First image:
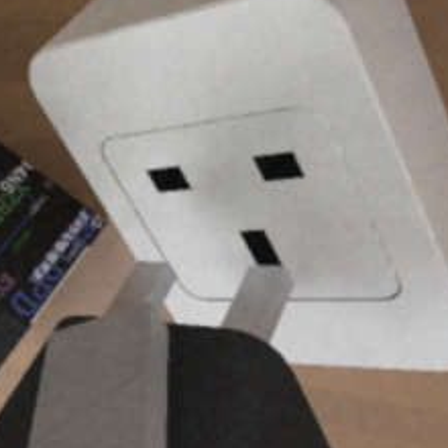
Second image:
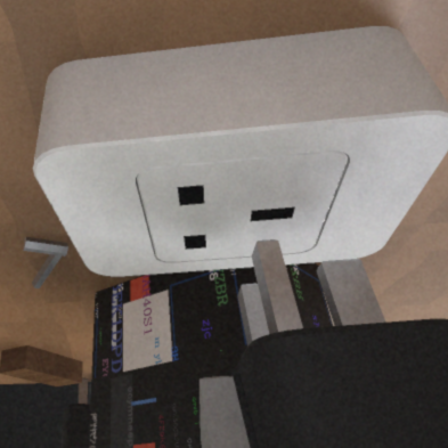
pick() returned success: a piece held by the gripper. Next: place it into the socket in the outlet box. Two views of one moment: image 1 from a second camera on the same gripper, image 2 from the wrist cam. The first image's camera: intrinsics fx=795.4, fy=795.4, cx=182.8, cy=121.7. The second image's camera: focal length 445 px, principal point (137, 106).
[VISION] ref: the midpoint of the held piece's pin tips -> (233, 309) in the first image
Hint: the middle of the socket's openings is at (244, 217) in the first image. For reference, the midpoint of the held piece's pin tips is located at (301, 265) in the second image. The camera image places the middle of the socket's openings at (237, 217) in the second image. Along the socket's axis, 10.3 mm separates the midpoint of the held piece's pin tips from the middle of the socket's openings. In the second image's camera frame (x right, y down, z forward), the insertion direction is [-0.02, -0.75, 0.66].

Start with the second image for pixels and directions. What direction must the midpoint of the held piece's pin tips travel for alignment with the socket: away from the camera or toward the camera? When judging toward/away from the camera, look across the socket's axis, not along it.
Toward
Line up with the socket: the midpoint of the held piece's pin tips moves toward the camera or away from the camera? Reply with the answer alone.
Toward
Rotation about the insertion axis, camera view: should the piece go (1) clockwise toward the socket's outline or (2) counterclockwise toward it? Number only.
2
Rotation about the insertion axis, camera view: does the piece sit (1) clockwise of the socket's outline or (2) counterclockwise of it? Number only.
1
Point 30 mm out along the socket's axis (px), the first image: (166, 355)
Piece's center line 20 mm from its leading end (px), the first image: (185, 410)
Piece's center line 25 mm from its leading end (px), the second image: (345, 411)
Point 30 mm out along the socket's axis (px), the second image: (266, 375)
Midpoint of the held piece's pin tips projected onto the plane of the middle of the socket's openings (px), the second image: (288, 219)
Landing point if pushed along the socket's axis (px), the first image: (255, 266)
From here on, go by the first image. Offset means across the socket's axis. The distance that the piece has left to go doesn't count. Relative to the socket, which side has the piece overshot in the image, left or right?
Right
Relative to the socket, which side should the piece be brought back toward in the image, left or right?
Left
